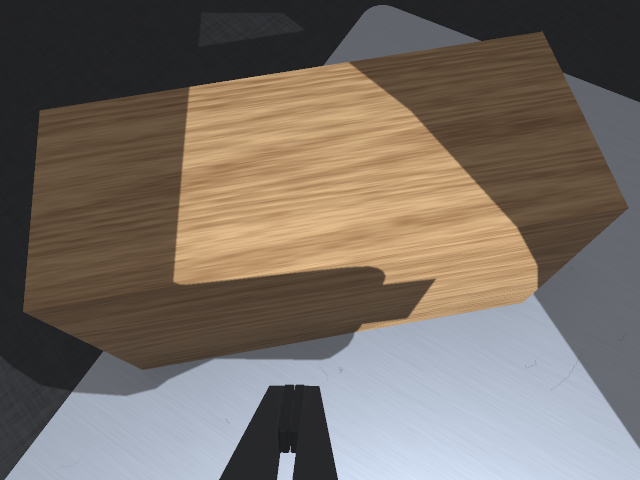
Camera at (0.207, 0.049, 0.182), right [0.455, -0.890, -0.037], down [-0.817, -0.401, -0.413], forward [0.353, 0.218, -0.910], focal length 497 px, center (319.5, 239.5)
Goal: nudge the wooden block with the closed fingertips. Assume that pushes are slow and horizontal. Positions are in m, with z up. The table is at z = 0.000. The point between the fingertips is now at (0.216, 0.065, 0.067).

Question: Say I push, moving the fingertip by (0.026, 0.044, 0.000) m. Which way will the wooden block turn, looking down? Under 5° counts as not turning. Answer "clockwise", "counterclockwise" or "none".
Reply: clockwise

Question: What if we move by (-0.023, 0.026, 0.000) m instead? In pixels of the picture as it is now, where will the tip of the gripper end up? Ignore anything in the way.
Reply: (139, 436)

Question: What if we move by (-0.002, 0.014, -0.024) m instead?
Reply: (253, 390)

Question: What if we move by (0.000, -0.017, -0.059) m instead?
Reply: (355, 442)

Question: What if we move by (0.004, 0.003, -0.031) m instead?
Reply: (301, 392)

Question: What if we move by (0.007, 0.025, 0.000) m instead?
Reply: (217, 317)

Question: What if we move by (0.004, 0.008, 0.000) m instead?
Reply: (272, 360)

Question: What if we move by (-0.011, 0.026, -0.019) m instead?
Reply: (194, 394)
